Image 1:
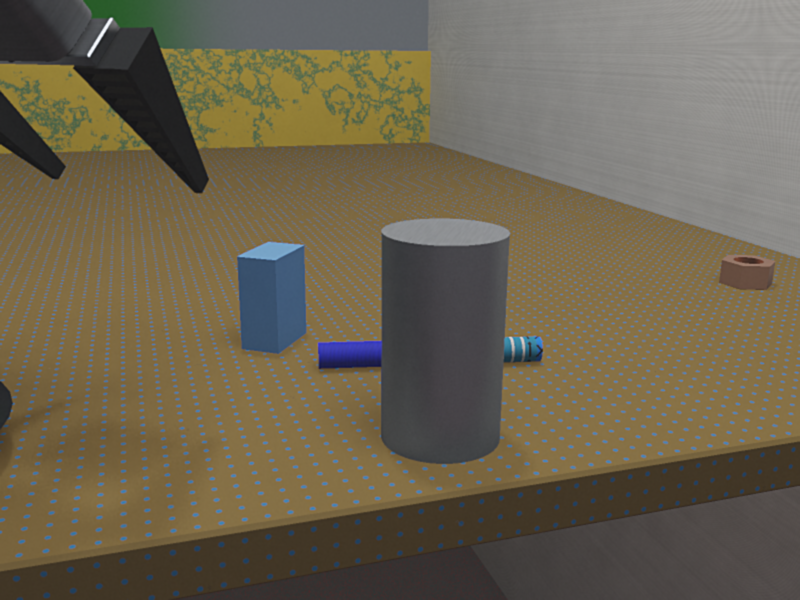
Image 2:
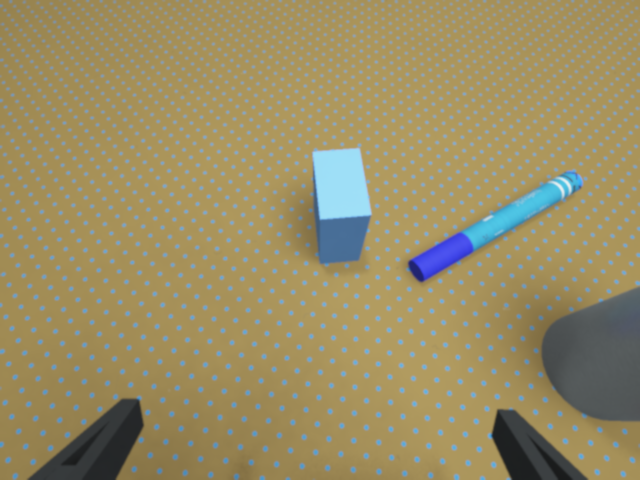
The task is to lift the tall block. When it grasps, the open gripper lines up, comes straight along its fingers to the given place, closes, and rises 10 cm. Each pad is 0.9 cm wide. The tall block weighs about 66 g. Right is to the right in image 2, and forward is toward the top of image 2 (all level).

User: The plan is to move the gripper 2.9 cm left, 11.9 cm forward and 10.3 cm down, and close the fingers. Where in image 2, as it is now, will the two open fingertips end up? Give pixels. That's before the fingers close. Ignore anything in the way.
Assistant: (203, 210) and (343, 214)

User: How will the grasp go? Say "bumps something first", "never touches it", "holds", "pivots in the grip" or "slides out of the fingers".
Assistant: bumps something first

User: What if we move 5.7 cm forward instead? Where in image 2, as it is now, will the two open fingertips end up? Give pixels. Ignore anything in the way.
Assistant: (178, 219) and (458, 226)

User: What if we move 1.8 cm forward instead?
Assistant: (155, 341) and (480, 350)

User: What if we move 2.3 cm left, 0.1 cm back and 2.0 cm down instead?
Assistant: (92, 417) and (389, 426)

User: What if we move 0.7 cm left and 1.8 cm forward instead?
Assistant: (130, 342) and (456, 351)
